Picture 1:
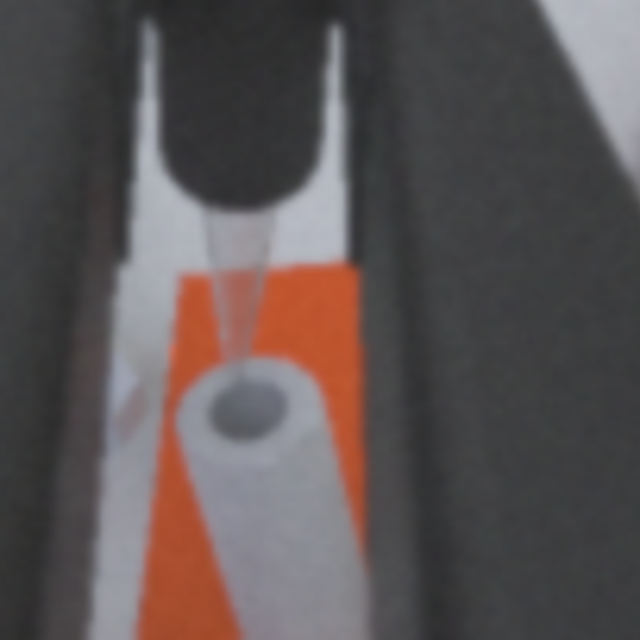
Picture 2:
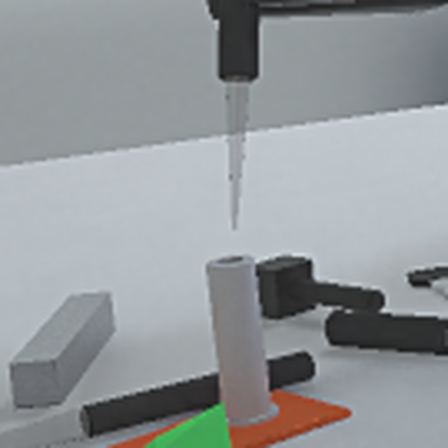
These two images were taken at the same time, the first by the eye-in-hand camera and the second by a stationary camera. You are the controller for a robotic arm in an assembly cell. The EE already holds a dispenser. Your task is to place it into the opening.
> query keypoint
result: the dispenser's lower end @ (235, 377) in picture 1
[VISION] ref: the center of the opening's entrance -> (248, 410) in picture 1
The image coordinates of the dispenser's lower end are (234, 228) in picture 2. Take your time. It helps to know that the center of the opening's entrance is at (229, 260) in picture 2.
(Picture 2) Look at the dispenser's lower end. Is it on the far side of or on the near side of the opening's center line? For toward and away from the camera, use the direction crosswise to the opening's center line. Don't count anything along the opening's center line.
far side

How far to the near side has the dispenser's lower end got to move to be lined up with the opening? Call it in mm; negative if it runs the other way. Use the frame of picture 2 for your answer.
2

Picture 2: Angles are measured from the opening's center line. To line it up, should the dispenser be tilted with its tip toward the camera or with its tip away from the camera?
Tilt it 19° with its tip away from the camera.

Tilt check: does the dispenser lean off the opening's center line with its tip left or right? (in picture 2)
left

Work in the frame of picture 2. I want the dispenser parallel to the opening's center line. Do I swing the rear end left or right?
left

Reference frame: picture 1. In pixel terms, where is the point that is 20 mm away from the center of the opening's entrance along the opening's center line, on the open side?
(210, 275)

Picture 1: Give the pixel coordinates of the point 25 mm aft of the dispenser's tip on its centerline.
(238, 263)

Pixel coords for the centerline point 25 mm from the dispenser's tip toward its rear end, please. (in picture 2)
(236, 145)

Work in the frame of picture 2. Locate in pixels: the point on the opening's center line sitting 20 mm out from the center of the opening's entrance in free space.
(222, 194)

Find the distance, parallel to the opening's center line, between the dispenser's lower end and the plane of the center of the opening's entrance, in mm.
9 mm

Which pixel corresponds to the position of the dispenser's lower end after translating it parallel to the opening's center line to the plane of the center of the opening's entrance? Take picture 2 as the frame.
(237, 257)

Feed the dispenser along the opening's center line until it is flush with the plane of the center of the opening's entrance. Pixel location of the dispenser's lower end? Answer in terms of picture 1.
(252, 435)

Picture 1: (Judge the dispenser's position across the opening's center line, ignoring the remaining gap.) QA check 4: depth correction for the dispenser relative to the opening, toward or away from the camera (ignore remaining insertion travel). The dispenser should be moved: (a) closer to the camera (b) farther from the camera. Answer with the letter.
b
